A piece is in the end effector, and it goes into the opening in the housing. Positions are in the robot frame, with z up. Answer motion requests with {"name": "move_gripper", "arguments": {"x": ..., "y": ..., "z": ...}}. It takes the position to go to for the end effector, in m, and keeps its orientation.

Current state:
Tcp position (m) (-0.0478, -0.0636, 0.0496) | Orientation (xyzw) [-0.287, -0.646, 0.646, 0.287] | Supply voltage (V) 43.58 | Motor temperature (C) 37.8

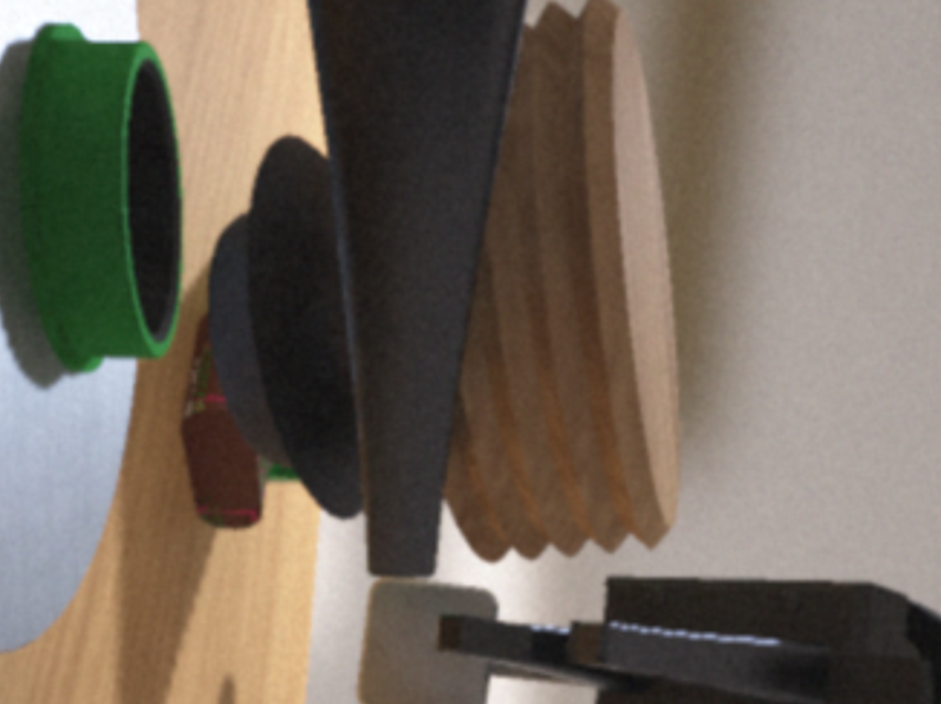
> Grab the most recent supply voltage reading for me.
43.58 V
